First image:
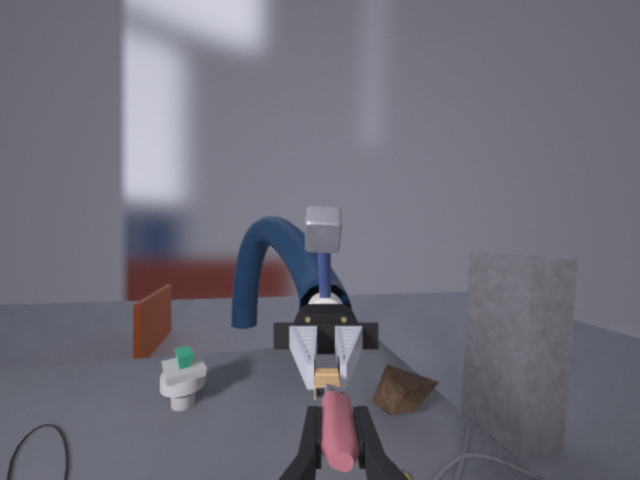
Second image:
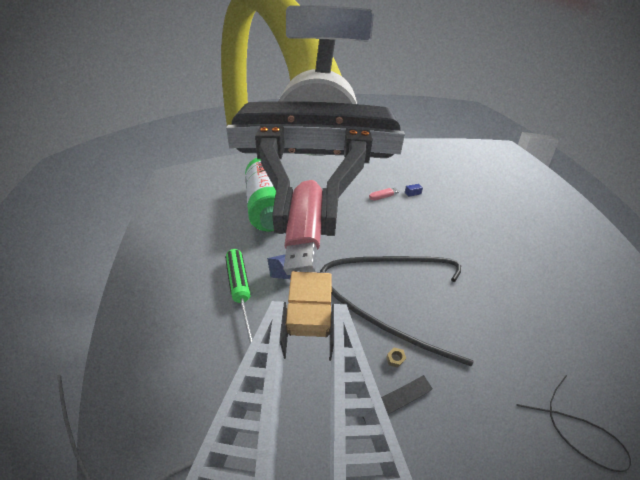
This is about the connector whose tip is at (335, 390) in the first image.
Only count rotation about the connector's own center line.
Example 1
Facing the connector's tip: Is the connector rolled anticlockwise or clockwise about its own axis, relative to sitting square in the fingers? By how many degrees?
anticlockwise, 17 deg
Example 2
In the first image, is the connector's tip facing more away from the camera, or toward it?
away
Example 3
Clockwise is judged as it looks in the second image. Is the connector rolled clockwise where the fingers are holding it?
no
